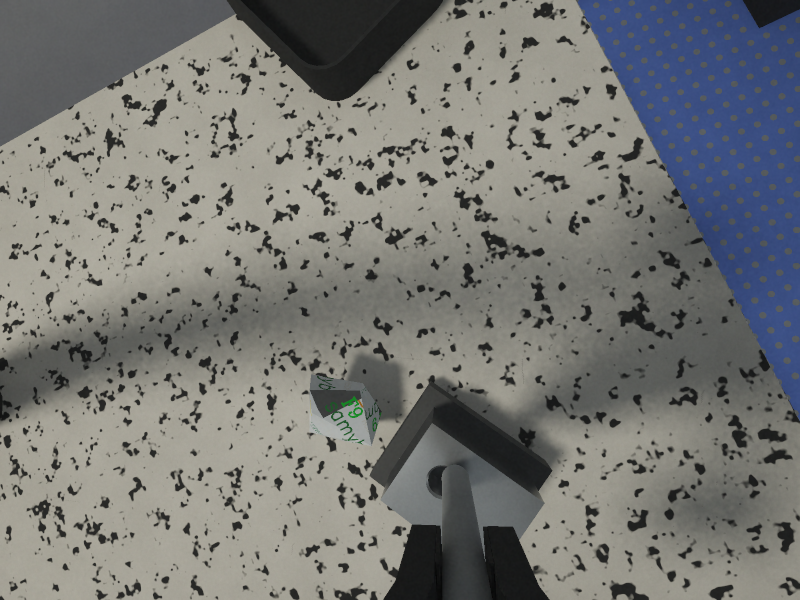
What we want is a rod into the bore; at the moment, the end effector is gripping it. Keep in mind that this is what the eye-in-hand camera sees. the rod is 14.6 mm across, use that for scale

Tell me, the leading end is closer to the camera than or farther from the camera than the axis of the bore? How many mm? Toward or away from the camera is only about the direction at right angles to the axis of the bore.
Closer, 2.9 mm

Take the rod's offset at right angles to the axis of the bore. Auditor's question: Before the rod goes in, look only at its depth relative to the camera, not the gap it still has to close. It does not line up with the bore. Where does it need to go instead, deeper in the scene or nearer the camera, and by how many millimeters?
Deeper in the scene, 2.9 mm

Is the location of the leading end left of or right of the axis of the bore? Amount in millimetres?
Right, 6.9 mm

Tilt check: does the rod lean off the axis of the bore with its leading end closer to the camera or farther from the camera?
Farther

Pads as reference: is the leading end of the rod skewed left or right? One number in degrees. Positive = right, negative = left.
-1

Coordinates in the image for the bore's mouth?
[442, 482]

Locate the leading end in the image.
[455, 478]

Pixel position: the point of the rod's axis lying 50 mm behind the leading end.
[460, 533]

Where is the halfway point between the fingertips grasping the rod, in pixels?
[463, 559]

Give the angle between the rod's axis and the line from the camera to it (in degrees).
22 degrees

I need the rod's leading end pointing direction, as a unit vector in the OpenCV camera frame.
[0.12, 0.09, 0.99]

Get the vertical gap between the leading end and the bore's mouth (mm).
1.6 mm

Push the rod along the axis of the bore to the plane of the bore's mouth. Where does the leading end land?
[455, 477]
